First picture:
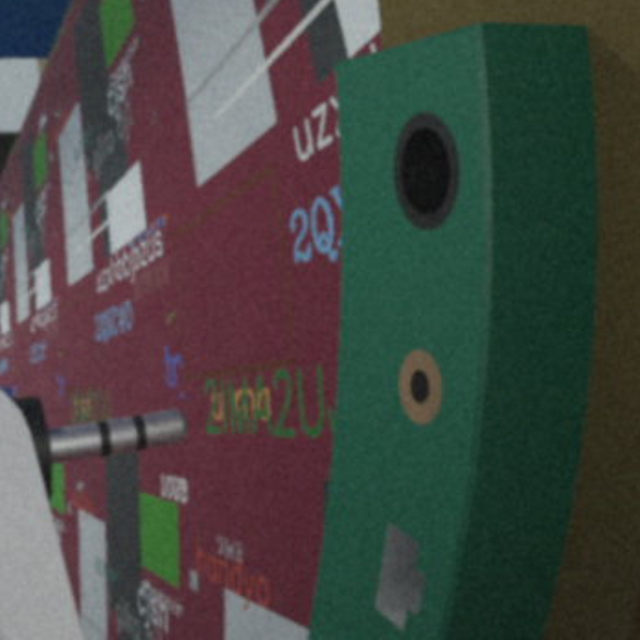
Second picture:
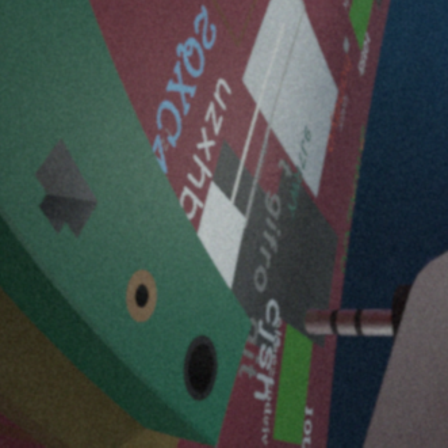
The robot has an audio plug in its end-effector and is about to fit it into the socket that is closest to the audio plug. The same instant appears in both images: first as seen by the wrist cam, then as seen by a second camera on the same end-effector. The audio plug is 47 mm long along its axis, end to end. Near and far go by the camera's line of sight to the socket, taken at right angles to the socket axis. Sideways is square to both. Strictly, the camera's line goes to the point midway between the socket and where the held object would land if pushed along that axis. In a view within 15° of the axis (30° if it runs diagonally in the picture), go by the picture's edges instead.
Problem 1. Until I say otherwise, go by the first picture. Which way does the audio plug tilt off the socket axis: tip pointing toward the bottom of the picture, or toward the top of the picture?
up
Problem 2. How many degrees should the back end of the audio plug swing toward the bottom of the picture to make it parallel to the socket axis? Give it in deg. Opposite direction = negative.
-4.3
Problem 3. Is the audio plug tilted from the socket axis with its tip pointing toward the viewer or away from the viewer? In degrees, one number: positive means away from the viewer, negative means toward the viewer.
-2.9
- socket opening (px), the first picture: (420, 386)
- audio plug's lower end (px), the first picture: (183, 424)
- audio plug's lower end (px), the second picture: (306, 321)
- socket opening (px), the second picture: (141, 295)
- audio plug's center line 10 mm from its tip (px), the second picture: (374, 322)
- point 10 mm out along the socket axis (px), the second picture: (193, 305)
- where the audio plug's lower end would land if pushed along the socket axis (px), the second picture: (141, 295)
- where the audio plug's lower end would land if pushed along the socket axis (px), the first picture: (420, 387)
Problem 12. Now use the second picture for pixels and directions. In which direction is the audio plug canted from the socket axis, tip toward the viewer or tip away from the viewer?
away
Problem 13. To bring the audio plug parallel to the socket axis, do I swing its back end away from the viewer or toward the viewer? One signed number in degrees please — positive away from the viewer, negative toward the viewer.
+3.7
